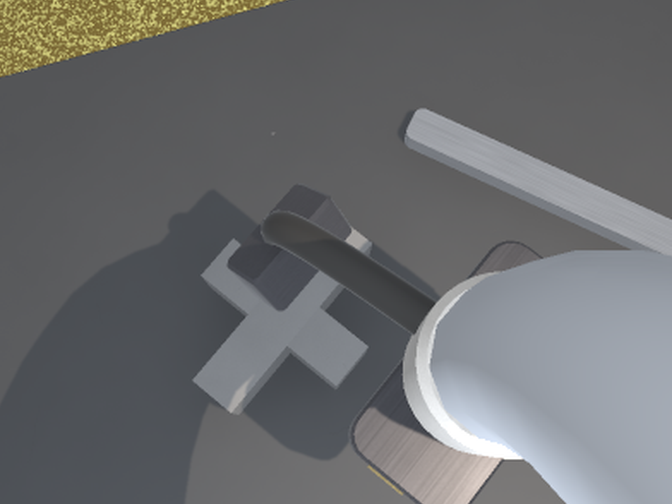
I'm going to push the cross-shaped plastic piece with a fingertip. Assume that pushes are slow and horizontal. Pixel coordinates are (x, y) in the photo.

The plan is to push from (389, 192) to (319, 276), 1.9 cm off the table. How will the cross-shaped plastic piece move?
It slides along with almost no turn.
